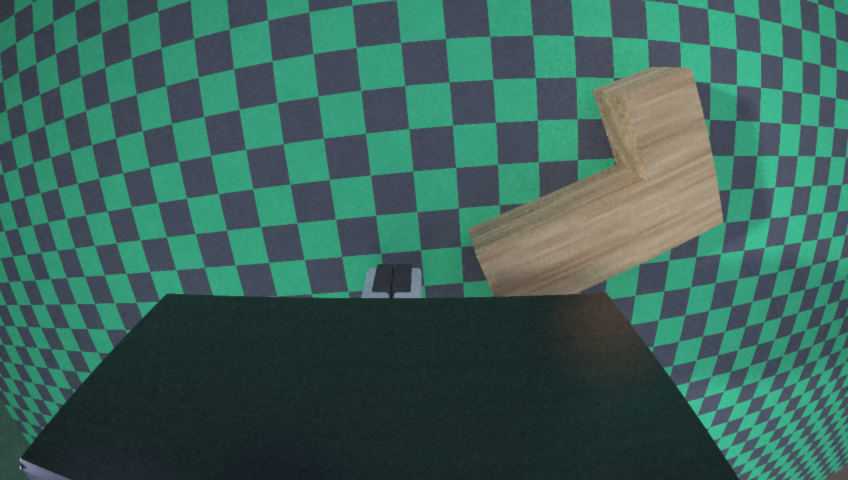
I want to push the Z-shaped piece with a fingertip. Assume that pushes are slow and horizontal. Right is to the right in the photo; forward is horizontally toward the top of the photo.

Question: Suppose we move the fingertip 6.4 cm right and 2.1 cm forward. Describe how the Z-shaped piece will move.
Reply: It slides along with almost no turn.
